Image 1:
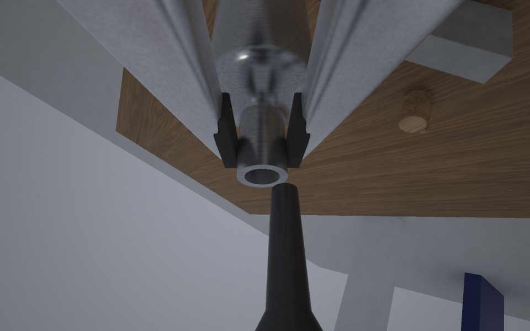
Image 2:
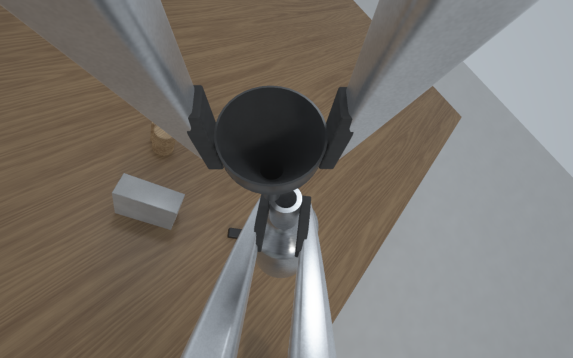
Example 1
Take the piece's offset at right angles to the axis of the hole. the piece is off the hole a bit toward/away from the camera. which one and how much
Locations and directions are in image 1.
toward, 1.2 mm
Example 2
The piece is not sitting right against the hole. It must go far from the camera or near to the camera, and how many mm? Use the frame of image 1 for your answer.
Far from the camera, by 1.2 mm.
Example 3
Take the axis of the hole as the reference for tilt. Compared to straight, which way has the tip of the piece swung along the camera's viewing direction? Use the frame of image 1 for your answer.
Away from the camera
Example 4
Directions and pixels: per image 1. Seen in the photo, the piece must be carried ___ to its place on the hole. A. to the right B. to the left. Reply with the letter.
B
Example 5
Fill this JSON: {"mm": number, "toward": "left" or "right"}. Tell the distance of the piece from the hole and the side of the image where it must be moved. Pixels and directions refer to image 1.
{"mm": 8.7, "toward": "left"}
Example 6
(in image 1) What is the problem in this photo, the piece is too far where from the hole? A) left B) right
B
